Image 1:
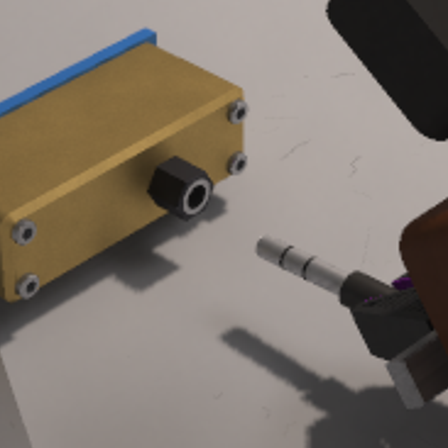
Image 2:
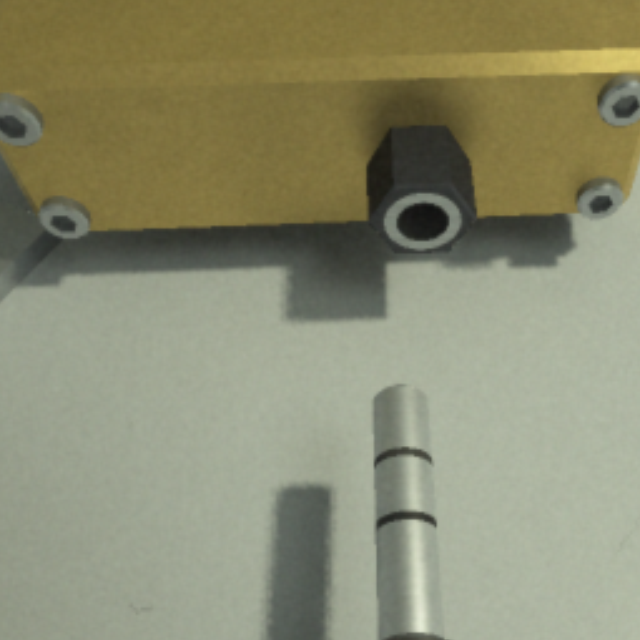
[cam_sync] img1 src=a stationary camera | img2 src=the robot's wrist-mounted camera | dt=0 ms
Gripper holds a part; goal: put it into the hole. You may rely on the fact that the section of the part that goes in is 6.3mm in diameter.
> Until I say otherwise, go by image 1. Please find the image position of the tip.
(261, 244)
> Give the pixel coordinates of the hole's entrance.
(196, 196)
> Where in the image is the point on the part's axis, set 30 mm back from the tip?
(351, 288)
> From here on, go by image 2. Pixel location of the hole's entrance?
(422, 222)
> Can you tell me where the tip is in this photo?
(400, 395)
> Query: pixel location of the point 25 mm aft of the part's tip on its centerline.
(409, 603)
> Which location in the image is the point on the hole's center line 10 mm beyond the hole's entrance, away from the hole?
(426, 280)
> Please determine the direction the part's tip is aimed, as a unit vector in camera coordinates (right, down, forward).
[-0.06, -0.84, 0.55]
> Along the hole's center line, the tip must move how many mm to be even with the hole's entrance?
27 mm
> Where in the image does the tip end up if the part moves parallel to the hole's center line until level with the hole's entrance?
(392, 223)
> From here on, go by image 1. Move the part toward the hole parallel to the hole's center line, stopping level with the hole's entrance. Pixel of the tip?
(185, 203)
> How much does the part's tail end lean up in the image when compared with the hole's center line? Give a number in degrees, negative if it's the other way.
2
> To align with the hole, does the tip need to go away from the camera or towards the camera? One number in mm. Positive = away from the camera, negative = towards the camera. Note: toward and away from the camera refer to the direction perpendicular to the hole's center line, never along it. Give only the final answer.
3
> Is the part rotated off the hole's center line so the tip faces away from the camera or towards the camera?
away
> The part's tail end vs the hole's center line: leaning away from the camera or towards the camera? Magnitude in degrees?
towards, 2°
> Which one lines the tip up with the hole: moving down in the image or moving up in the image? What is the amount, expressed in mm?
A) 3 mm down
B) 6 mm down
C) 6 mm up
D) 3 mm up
D
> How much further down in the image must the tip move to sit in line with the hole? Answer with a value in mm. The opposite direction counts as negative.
-3
